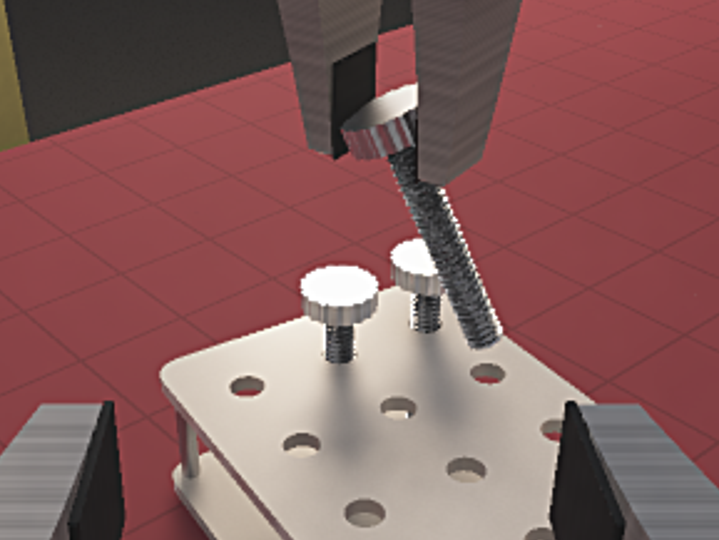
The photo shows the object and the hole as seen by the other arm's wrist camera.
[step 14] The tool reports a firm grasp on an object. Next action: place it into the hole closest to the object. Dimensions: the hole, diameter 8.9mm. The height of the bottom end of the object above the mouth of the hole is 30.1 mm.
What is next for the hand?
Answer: Swing the object's upper end 24.6 degrees right and 2.9 degrees toward the camera, pivoting on its tip. Shift the object 1.7 mm left and 6.9 mm toward the camera. Then push it straight in.
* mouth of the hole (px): (466, 469)
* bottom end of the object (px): (486, 340)
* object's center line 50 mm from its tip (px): (394, 127)
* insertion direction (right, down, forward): [0.02, 0.80, 0.60]
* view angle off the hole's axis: 49.8 degrees
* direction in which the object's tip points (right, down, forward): [0.42, 0.79, 0.44]
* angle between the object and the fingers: 24.7 degrees
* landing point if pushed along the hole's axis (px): (475, 451)
